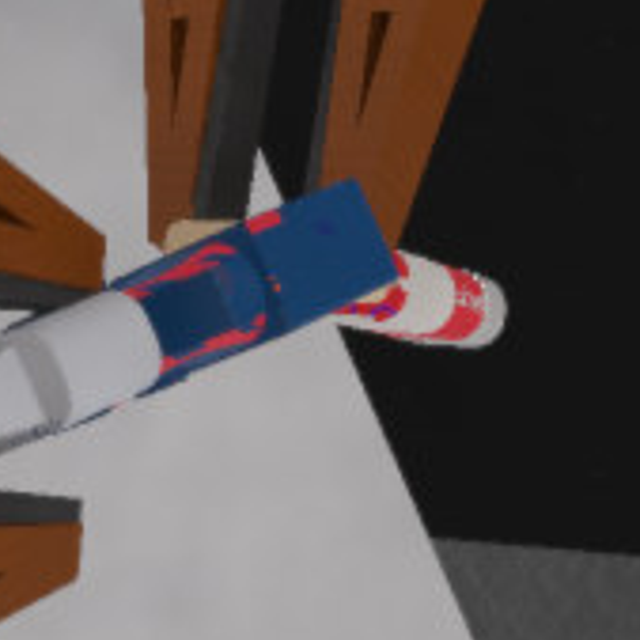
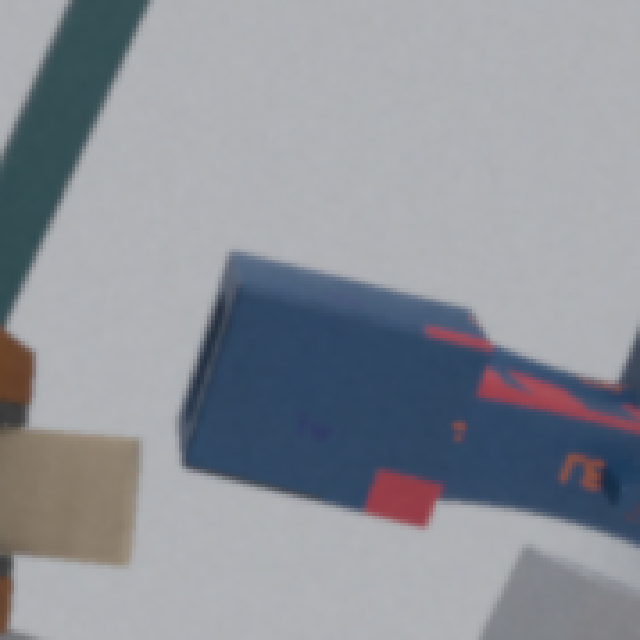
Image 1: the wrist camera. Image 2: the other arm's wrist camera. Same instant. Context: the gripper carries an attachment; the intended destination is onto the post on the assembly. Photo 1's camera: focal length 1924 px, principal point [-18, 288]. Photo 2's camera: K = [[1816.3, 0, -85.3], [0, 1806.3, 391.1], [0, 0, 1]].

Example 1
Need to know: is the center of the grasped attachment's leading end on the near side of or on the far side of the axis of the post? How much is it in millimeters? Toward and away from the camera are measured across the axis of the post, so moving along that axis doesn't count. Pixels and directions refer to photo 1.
11.1 mm to the near side

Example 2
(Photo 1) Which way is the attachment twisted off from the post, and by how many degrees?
Counterclockwise, 23°

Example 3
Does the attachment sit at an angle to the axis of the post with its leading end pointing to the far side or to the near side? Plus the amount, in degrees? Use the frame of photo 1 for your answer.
4 degrees to the near side

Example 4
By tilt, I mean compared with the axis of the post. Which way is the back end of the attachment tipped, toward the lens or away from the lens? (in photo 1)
Away from the lens

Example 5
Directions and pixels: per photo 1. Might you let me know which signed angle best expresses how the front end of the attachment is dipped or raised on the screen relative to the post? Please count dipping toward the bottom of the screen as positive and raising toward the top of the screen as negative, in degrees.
-21°

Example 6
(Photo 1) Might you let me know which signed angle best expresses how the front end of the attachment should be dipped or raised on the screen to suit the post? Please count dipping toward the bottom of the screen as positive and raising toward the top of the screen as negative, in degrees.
+21°
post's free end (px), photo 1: [212, 244]
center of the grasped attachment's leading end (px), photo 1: [311, 255]
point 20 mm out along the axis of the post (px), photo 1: [115, 217]
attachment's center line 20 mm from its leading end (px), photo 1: [185, 311]
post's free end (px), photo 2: [131, 502]
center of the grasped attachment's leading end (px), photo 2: [205, 357]
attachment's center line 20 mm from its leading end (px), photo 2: [470, 423]
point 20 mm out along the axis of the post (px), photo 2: [413, 531]
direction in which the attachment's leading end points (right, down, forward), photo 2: [-0.97, -0.24, 0.00]
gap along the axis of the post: 4.2 mm
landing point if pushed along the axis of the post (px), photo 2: [148, 353]
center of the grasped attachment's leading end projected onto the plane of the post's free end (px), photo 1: [328, 260]
